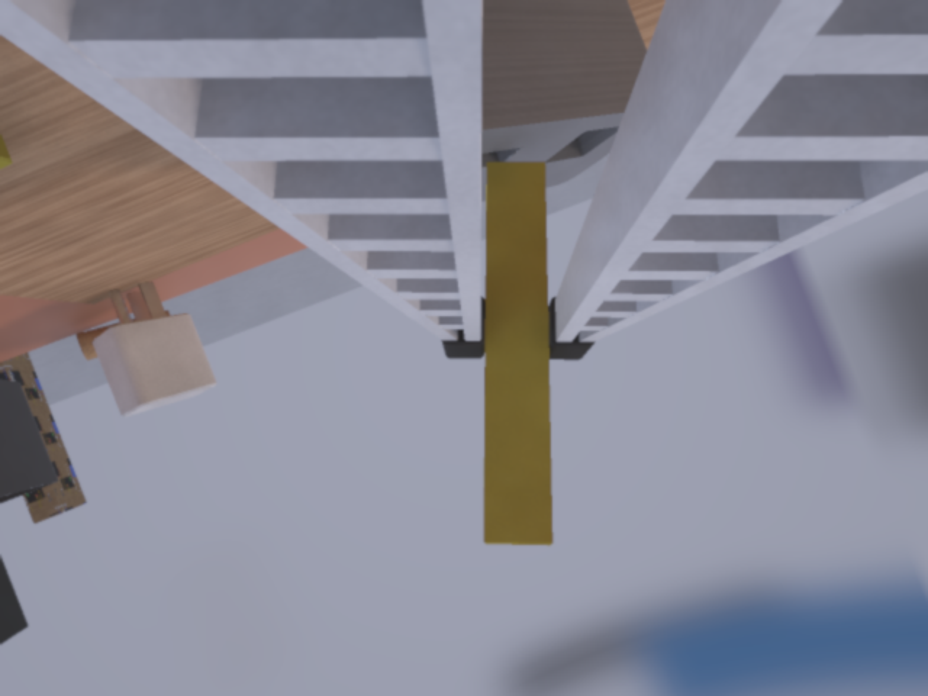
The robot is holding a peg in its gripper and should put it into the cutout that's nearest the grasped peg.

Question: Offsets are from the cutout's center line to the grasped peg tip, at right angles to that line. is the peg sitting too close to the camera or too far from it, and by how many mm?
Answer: too close to the camera, 2.2 mm

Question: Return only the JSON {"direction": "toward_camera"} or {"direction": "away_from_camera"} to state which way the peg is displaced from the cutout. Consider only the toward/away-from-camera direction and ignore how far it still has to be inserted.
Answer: {"direction": "toward_camera"}

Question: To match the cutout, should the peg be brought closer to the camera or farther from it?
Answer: Farther

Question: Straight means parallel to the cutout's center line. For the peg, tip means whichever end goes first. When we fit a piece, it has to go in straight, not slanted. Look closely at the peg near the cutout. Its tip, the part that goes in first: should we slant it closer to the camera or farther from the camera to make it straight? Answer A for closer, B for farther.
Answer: A

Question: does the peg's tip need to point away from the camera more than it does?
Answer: no

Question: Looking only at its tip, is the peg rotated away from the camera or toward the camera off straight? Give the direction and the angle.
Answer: Away from the camera, 18°

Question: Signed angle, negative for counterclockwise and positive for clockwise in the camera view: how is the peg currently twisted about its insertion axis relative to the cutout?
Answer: -32°

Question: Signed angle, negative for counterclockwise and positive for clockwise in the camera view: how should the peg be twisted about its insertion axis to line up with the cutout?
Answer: 32°

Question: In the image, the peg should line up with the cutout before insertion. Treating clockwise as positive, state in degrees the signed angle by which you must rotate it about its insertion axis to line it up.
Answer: +32°

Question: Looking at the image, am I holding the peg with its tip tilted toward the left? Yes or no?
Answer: No

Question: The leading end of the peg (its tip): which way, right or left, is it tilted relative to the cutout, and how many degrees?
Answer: Right, 19°

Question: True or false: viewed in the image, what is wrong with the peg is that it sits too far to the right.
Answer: True

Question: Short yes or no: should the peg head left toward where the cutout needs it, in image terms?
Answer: Yes
